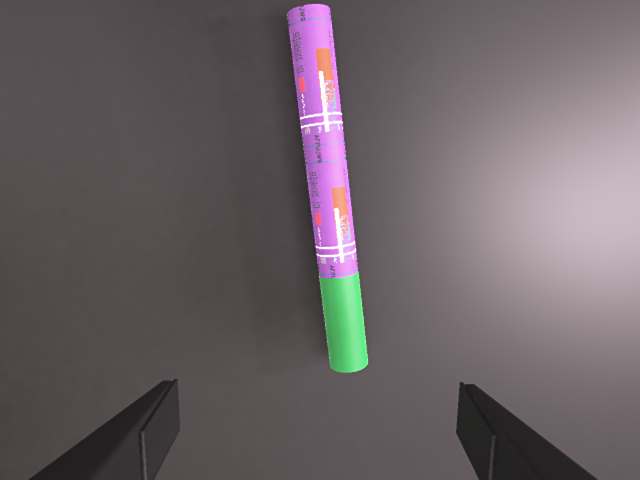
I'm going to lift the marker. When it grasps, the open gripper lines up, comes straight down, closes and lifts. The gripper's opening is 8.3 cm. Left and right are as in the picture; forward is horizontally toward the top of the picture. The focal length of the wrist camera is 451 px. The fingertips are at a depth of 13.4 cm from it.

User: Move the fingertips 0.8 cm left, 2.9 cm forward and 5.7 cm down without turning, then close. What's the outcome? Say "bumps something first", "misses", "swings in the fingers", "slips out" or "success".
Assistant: success

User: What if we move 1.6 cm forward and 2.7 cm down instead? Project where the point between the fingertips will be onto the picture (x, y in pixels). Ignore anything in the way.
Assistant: [318, 322]

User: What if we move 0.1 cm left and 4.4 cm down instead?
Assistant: [317, 345]

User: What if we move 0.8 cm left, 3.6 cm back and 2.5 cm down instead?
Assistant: [297, 459]

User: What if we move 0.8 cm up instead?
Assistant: [318, 421]

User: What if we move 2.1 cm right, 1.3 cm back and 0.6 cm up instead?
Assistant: [389, 458]

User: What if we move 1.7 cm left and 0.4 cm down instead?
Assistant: [262, 399]

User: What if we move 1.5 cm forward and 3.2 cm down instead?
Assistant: [318, 321]

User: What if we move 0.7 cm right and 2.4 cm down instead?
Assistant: [339, 369]
